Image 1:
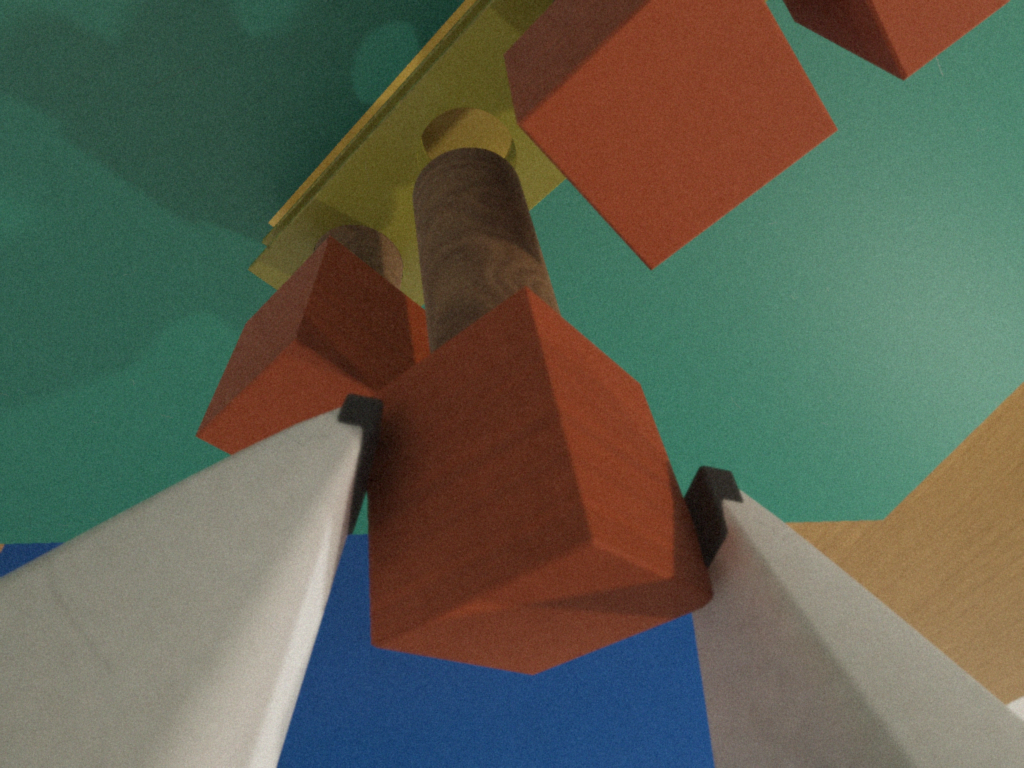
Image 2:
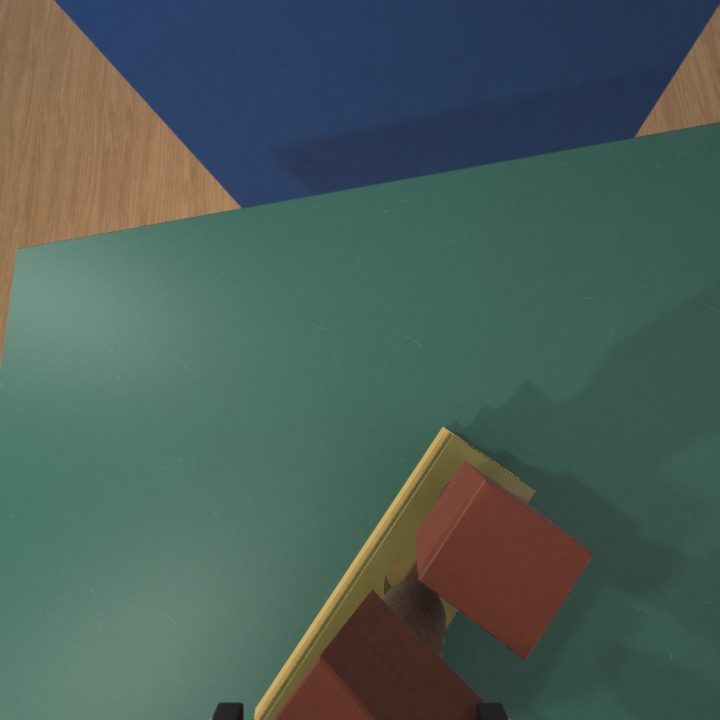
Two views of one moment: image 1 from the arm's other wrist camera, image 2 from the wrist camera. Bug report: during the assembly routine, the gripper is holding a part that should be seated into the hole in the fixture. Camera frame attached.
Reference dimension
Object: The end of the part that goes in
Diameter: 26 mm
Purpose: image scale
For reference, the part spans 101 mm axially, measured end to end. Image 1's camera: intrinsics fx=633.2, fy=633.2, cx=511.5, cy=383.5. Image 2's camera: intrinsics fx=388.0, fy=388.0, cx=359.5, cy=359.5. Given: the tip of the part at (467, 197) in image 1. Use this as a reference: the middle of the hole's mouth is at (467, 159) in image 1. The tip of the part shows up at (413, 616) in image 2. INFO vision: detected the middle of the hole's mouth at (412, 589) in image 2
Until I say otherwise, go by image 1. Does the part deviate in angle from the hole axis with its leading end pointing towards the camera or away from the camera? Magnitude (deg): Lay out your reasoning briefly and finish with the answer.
If it were straight, the part would be seen about 24° from end-on
It's seen about 35° from end-on
Its back end leans 35 - 24 = 11° away from the camera, so its leading end points towards the camera
So: 11° towards
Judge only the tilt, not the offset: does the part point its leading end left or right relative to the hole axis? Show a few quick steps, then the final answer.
Leading end at (467, 197)
50 mm back along its center line: (499, 352)
If it were straight, that would be at (469, 317)
The difference has a component of 30.6 px right
At about 5.46 px/mm, that's 30.6 / 5.46 = 5.6 mm
Its back end leans asin(5.6 / 50) = 6° that way, so its leading end points left
So: Left
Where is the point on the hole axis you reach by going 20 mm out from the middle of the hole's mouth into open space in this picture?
(467, 190)
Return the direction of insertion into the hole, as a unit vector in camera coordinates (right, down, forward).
[-0.06, -0.65, 0.76]
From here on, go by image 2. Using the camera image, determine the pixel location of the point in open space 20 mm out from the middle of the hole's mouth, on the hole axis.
(413, 611)
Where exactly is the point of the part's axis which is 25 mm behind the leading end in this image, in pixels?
(403, 642)
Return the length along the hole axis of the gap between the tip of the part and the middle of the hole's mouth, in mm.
24.0
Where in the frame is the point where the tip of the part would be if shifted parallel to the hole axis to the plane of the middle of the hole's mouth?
(412, 589)
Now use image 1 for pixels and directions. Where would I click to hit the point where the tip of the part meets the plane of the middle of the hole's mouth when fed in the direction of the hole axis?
(467, 159)
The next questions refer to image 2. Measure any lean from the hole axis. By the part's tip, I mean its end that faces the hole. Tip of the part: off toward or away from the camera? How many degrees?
Away, 9°
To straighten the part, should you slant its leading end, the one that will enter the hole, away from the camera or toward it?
toward
